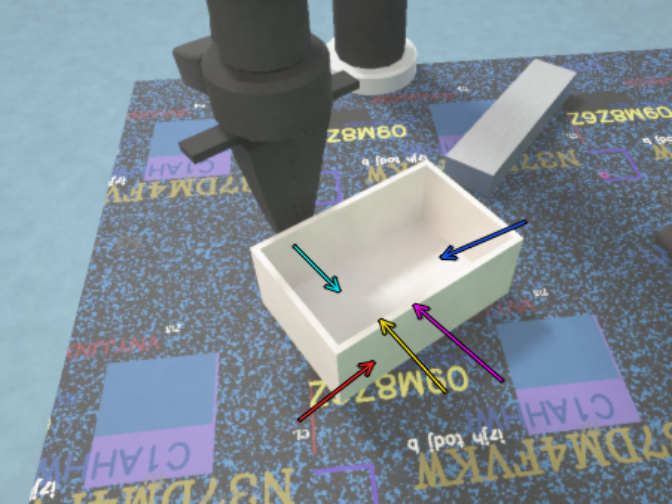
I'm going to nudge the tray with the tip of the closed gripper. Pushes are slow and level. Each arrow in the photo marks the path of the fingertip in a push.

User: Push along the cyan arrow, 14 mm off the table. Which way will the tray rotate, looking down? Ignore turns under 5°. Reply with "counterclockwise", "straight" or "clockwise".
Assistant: counterclockwise
